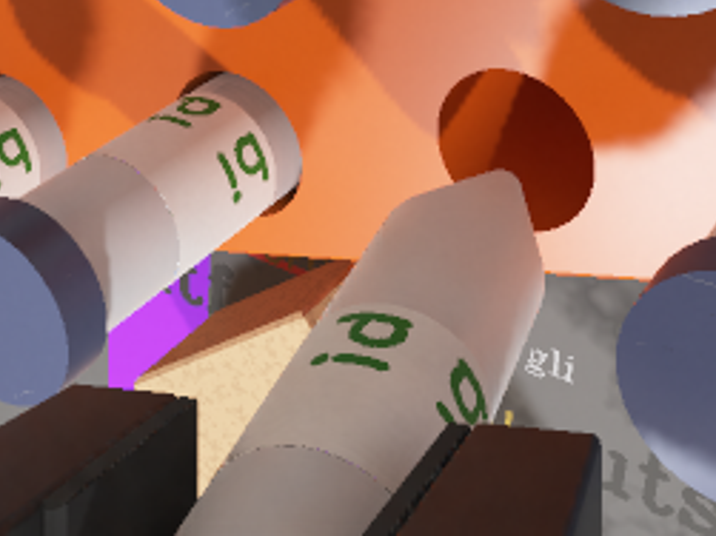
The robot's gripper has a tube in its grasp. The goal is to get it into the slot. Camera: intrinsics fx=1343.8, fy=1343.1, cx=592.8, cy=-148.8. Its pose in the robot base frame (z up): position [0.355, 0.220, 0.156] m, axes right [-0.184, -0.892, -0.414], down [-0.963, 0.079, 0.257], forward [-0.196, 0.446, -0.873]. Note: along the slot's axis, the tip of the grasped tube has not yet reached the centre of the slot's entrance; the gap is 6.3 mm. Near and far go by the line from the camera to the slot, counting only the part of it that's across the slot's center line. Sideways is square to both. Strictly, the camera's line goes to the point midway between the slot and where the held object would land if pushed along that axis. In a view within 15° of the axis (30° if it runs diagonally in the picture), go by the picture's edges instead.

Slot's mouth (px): (514, 151)
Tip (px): (502, 187)
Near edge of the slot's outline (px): (565, 100)
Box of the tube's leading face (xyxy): [483, 169, 521, 205]
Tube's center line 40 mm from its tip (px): (361, 450)
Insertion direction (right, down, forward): [0.41, -0.26, 0.87]
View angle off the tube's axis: 34°
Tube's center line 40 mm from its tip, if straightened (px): (263, 427)
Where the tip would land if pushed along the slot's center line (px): (529, 160)
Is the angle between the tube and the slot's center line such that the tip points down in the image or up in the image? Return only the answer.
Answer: Up
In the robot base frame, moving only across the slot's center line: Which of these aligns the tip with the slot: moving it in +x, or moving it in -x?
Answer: +x
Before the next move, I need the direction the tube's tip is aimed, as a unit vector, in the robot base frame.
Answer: [0.04, 0.21, -0.98]
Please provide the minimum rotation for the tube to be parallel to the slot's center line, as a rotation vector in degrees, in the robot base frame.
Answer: [-12, 2, 0]
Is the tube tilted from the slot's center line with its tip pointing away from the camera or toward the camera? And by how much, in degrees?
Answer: Away, 8°
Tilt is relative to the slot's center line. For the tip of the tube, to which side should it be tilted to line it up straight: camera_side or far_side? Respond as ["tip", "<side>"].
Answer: ["tip", "camera_side"]
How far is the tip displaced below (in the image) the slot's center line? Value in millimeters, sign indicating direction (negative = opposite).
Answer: 1.9
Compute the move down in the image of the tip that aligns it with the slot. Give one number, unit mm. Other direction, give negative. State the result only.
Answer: -1.9
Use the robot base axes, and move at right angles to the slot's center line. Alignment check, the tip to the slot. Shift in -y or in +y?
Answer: +y
